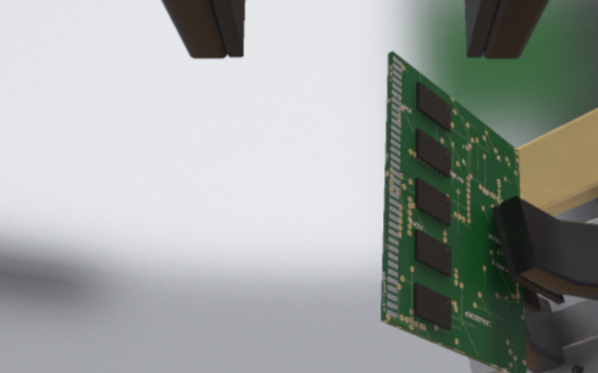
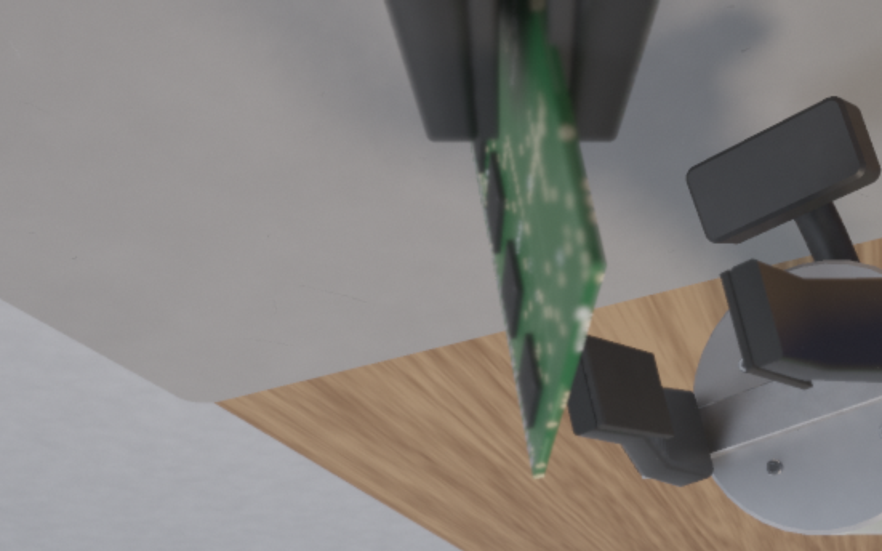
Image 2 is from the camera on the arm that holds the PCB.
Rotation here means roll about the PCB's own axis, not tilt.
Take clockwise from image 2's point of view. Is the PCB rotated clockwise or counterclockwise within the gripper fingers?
Counterclockwise
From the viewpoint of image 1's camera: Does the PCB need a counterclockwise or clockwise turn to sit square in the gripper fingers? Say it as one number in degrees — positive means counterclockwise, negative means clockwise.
10
